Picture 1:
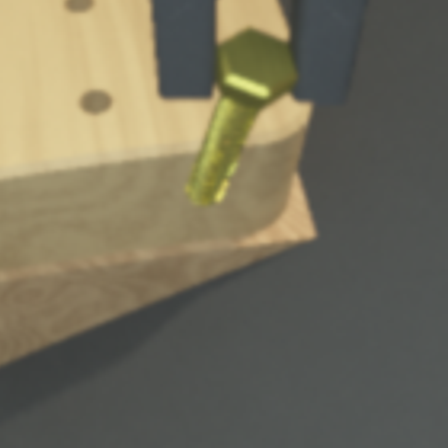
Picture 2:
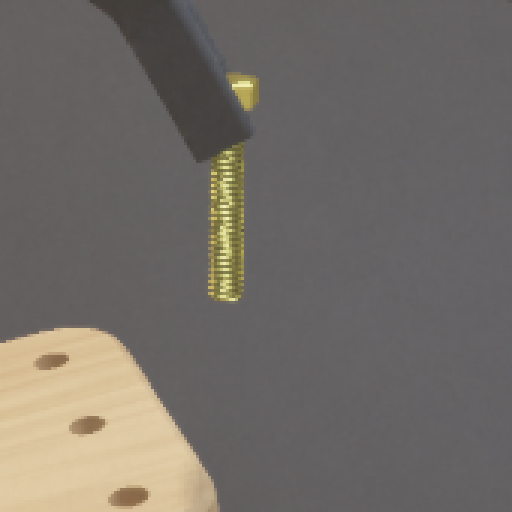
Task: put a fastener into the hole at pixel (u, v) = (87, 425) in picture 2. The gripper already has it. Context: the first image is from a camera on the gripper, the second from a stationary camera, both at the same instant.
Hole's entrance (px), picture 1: (95,101)
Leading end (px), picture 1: (203,190)
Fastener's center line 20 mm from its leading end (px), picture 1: (228,131)
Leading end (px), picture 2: (226,297)
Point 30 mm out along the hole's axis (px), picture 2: (55,267)
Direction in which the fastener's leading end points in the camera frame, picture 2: [0.04, 0.96, 0.29]
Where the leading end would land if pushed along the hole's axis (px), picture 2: (234,346)
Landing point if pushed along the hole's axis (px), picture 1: (200,223)
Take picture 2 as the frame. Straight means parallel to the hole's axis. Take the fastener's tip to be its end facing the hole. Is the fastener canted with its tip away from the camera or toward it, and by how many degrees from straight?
Tip toward the camera, 7°
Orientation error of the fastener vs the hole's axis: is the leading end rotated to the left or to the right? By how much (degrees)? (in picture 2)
Left, 10 degrees
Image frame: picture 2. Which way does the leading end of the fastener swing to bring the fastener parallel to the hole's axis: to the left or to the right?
Right
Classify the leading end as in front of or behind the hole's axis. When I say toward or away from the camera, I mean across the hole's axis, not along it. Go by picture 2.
Behind
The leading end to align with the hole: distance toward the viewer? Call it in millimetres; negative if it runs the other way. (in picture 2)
19.8
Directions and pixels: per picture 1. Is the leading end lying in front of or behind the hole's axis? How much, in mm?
In front, 28.3 mm
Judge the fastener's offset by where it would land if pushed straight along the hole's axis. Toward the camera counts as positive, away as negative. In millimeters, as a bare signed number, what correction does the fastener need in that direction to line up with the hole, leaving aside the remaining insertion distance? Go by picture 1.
-28.3
